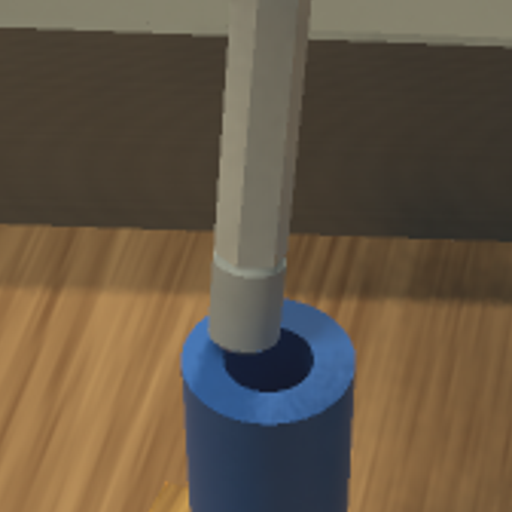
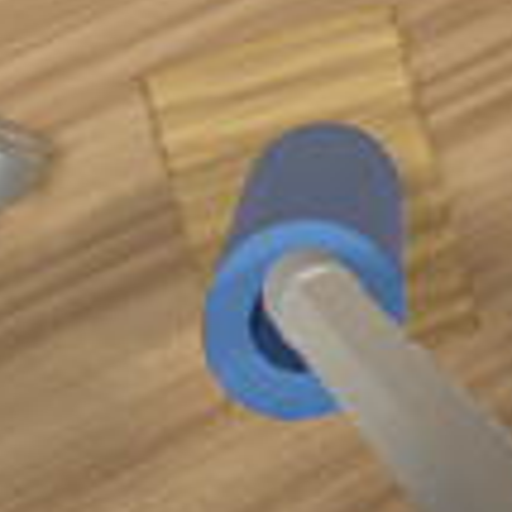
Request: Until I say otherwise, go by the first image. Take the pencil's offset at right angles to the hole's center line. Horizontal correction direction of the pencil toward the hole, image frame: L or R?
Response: R

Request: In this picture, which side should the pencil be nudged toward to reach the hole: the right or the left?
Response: It should be nudged toward the right.

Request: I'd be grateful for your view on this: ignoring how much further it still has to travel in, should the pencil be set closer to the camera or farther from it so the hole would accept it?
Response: closer

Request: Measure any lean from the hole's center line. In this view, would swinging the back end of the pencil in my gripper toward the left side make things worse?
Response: No

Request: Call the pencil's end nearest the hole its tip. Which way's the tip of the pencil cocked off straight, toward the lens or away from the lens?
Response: Toward

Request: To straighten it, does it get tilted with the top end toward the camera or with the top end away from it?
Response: Top toward

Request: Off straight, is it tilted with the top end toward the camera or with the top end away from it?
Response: Top away
